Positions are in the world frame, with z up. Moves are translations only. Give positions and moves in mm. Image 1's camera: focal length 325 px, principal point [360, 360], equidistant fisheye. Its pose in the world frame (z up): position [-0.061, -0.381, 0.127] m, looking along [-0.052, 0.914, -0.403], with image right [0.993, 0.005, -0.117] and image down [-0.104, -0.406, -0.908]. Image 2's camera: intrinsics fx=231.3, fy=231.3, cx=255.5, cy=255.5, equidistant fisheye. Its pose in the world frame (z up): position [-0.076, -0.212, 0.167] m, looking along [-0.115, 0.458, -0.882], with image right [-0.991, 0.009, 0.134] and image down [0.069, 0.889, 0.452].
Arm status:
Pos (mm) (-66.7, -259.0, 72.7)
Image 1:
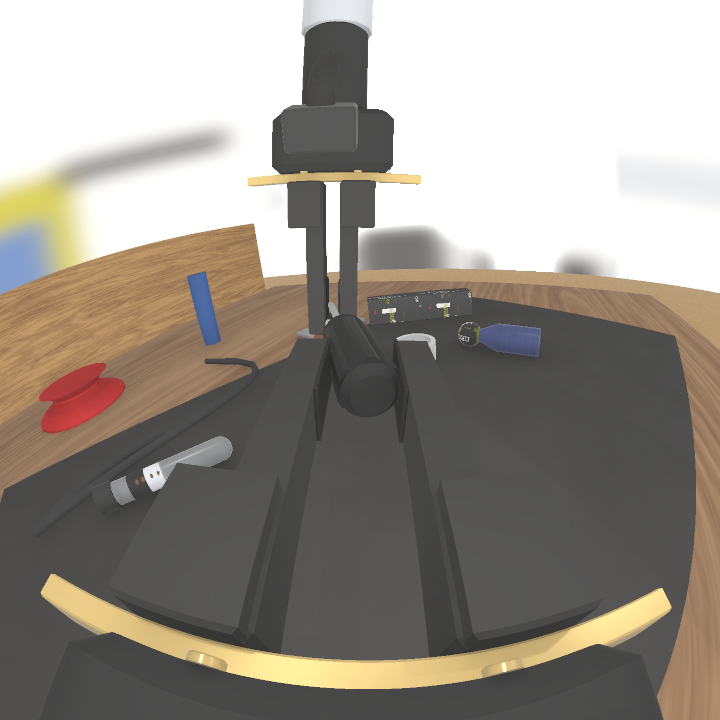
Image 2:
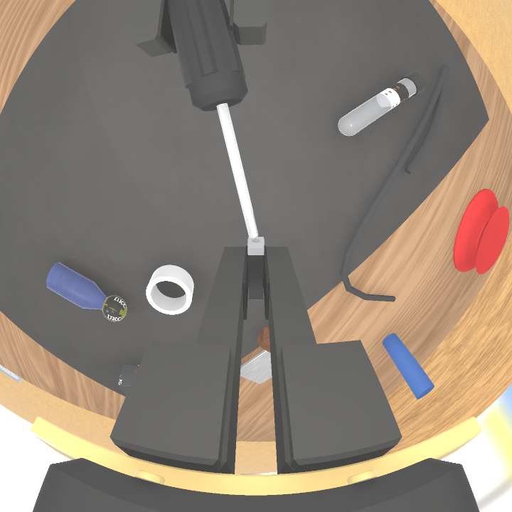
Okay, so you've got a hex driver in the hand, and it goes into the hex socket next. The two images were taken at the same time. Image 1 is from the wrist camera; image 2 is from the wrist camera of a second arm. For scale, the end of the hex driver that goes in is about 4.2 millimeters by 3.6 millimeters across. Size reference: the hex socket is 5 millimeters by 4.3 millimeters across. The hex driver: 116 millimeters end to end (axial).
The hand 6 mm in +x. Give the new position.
(-60.7, -259.0, 72.7)
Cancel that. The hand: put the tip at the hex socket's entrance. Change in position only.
(-3.4, 10.5, -19.4)
